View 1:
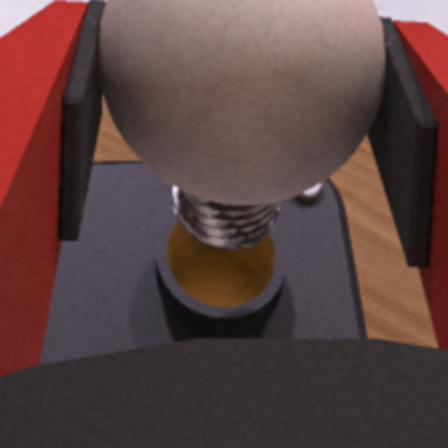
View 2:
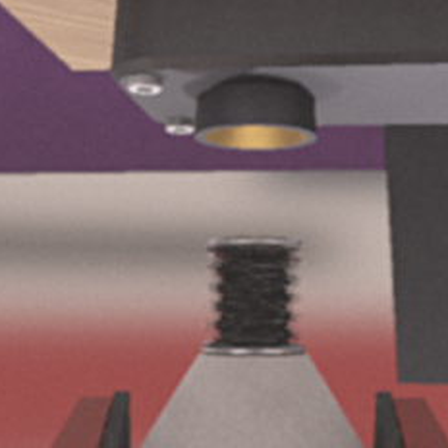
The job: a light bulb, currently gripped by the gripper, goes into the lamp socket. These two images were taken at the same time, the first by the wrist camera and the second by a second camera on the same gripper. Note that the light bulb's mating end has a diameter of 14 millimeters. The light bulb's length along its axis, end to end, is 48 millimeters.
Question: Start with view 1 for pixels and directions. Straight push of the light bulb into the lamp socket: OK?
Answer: Yes. It's lined up and straight, so slide it straight in.
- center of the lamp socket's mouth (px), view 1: [221, 253]
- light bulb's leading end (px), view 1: [226, 201]
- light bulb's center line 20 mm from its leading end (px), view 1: [234, 115]
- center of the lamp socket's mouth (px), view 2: [255, 137]
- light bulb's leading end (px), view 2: [254, 240]
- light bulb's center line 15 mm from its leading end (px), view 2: [253, 362]
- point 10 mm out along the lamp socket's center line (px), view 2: [254, 209]
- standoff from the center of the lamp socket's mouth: 14.2 mm
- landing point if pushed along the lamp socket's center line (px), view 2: [255, 137]
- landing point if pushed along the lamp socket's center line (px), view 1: [221, 254]
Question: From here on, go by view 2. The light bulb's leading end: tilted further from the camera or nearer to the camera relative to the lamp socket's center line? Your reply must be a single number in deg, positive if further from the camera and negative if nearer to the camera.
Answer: 0
